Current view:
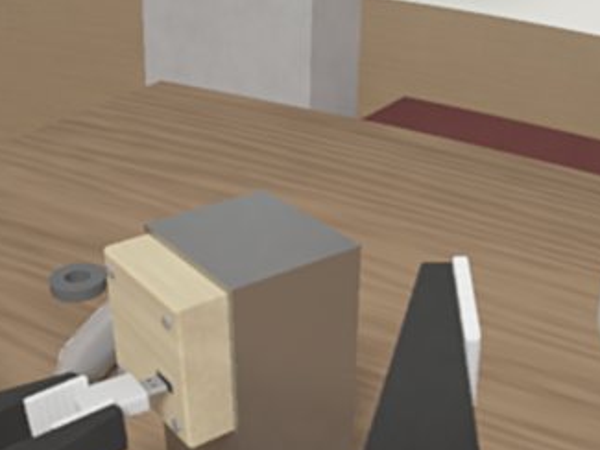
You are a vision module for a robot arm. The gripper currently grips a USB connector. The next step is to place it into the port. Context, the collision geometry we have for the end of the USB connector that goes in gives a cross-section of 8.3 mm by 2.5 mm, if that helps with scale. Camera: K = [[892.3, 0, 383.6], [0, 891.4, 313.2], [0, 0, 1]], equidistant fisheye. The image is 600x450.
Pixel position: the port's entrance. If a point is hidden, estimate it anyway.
(164, 381)

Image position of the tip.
(162, 383)

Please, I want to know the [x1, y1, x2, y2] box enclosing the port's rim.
[157, 372, 172, 391]

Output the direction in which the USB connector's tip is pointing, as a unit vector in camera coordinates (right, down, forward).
[0.82, -0.28, 0.51]

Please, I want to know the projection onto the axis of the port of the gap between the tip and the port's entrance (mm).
0.6 mm

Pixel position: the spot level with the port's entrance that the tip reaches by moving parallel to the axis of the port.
(164, 382)

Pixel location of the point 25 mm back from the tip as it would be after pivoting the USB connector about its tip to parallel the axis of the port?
(84, 414)

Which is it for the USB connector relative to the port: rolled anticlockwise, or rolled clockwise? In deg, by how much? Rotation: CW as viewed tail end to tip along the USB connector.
Hard to tell from this view: probably between 1° clockwise and 30° anticlockwise. I'd look again from closer, or from another side.

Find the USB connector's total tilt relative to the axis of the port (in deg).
6°
